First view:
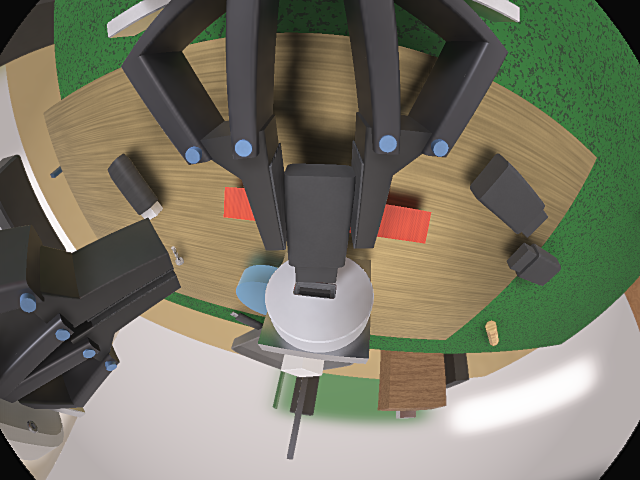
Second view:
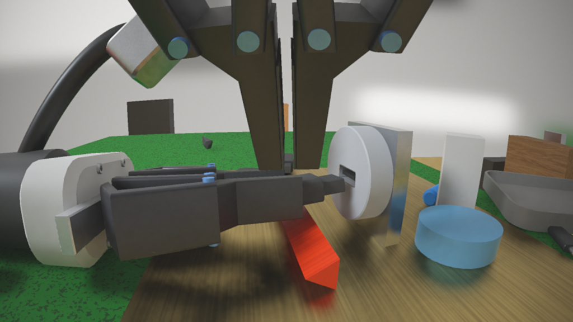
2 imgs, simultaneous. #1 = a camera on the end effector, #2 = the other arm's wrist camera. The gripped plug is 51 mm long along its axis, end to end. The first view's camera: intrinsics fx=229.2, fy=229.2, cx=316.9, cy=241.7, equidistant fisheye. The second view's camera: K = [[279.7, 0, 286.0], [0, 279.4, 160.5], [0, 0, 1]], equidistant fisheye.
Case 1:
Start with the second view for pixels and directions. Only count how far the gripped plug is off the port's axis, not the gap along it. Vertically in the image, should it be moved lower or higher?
Higher
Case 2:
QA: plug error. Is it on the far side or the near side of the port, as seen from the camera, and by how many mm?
Far side, 1.2 mm
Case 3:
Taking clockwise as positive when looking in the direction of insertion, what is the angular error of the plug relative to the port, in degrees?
-8°
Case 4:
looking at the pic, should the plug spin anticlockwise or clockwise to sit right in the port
clockwise
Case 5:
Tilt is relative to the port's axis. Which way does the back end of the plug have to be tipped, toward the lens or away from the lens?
Toward the lens
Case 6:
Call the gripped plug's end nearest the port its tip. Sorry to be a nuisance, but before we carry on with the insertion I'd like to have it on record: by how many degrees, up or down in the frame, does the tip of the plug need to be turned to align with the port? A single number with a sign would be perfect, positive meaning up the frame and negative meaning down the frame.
-5°
